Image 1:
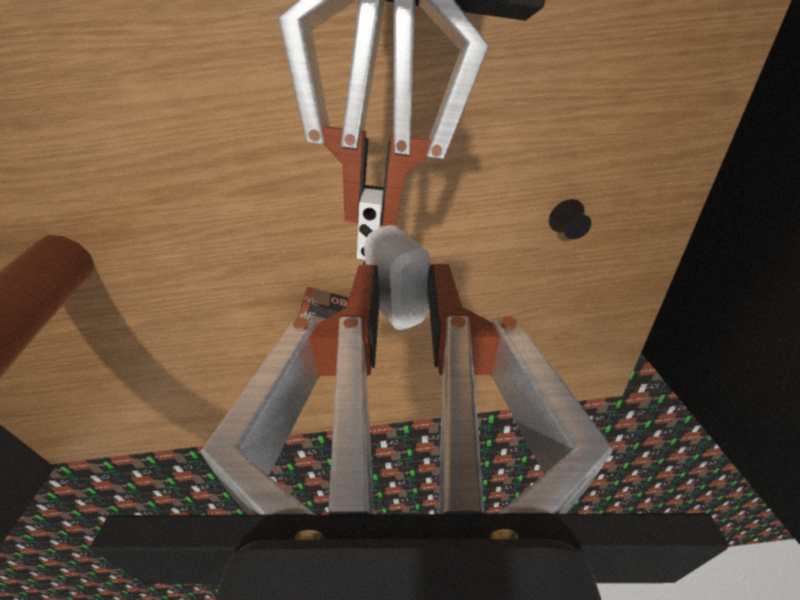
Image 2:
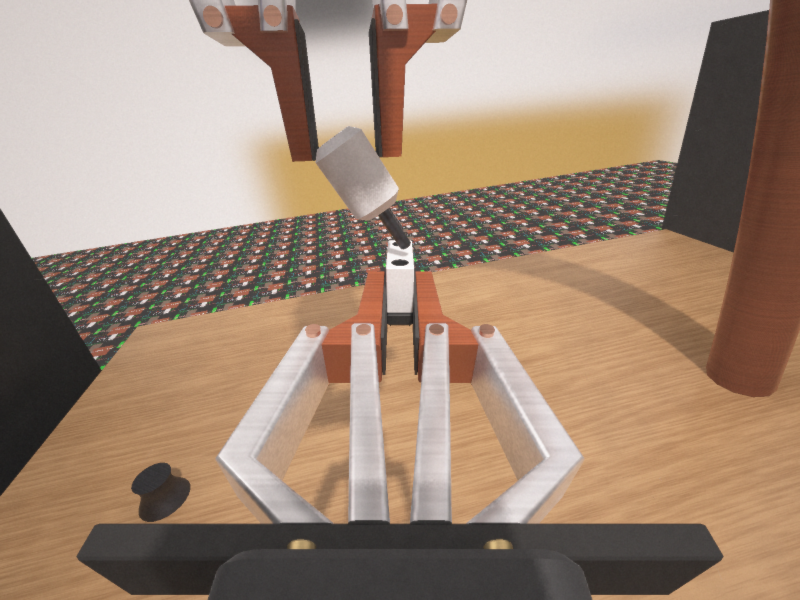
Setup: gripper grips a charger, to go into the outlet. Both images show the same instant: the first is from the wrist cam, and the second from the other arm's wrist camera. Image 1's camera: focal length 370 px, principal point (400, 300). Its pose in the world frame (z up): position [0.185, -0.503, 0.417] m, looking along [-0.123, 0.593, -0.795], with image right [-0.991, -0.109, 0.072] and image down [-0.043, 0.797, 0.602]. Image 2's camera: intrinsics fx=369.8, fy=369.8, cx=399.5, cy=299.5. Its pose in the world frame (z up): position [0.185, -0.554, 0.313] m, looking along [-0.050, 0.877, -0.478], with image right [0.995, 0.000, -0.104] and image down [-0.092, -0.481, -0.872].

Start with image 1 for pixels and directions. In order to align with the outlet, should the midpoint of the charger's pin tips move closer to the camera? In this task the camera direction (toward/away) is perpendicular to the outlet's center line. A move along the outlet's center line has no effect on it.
yes
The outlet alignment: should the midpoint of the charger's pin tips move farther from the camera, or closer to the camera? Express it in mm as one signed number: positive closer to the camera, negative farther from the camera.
5.1
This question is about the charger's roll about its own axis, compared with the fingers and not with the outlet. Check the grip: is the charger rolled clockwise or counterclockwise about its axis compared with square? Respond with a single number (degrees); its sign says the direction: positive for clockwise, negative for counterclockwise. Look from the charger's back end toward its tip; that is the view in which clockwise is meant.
-1
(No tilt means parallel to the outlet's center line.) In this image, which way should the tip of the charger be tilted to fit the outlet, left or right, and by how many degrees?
Right, 32 degrees
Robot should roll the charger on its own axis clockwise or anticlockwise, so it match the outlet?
clockwise
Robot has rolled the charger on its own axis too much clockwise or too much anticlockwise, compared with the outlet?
anticlockwise
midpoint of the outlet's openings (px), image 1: (368, 233)
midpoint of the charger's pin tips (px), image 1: (364, 246)
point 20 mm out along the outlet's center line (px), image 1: (363, 255)
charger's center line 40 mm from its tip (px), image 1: (410, 292)
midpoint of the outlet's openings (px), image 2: (399, 252)
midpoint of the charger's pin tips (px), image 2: (402, 239)
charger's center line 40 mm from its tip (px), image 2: (338, 143)
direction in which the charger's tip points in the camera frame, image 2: [0.54, 0.73, 0.43]
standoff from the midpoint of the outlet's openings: 3.5 mm
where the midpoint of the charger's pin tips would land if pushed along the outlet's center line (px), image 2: (402, 247)
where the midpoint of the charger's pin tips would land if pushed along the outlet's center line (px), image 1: (365, 242)
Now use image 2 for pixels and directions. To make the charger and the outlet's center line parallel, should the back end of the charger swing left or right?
right
